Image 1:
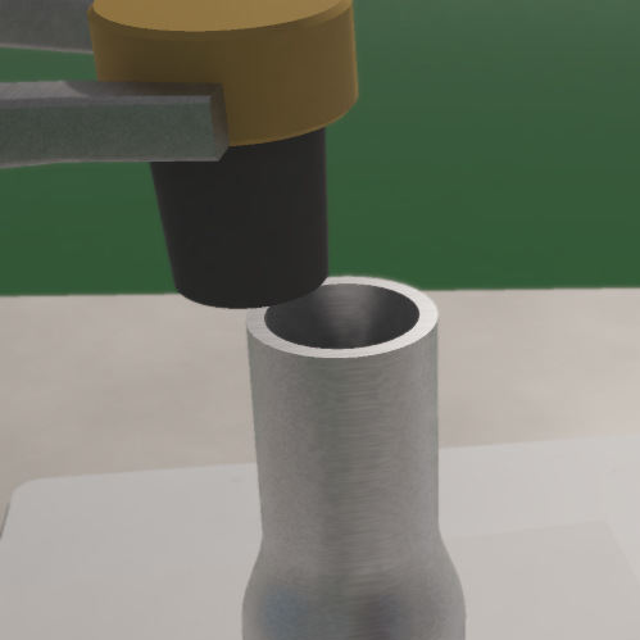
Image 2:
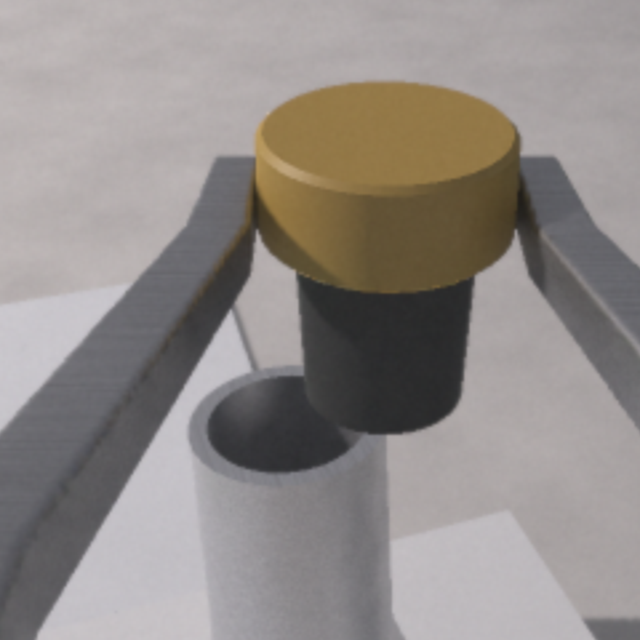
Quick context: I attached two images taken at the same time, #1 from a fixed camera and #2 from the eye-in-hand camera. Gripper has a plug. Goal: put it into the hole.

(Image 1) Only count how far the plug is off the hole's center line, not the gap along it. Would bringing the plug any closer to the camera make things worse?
Yes
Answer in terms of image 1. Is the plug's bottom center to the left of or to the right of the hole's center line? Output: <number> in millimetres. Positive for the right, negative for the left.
-15
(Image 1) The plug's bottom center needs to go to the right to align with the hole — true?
yes
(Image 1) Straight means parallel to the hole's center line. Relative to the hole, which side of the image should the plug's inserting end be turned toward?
Left
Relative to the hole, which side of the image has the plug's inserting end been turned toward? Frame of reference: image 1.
Right
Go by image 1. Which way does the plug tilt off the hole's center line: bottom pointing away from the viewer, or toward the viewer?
away
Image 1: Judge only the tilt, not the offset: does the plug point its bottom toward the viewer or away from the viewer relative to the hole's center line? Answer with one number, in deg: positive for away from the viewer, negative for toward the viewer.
2
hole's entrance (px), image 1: (342, 314)
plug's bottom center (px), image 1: (252, 273)
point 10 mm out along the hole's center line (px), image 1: (340, 262)
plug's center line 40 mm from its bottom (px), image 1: (224, 27)
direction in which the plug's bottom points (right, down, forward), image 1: [0.00, 0.86, 0.51]
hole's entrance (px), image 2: (286, 421)
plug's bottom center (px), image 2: (383, 385)
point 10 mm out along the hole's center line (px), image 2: (282, 372)
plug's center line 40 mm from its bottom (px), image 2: (387, 156)
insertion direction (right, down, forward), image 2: [0.04, 0.91, 0.41]
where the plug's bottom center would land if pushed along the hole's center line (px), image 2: (386, 459)
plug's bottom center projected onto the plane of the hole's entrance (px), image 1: (258, 353)
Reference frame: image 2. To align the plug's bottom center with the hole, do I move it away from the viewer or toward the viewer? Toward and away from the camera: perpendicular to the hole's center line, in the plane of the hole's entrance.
away
